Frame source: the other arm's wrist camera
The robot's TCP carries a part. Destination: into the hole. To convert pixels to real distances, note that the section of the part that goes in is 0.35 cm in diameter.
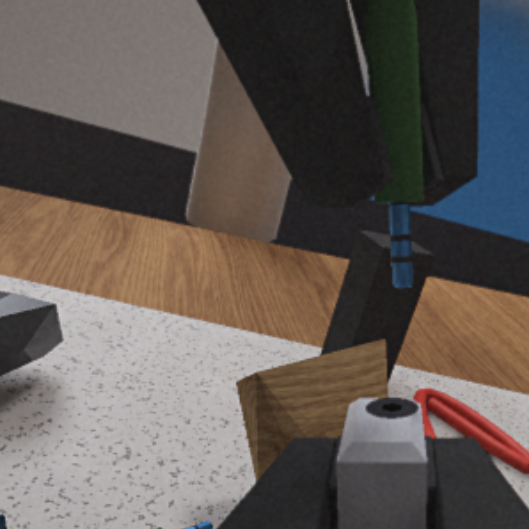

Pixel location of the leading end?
x=403, y=287
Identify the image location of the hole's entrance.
x=392, y=407
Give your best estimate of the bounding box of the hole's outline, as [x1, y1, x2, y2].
[381, 403, 402, 411]
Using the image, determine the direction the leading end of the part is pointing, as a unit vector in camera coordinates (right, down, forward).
[0.05, 0.99, 0.15]
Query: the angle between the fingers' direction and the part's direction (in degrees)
18°
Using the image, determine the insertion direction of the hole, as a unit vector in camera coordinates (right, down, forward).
[0.00, 0.98, 0.22]
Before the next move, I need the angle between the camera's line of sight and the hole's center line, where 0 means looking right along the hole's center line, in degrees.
67°
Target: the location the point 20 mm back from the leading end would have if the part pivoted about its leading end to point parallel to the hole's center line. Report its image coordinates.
x=403, y=163
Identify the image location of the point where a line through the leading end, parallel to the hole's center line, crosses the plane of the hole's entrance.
x=403, y=409
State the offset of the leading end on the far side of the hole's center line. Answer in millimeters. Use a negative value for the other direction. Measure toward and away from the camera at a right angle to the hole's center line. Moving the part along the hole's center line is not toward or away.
-0.8
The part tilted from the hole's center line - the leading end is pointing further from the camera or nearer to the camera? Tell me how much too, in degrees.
nearer, 4°
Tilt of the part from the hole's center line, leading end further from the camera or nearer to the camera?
nearer
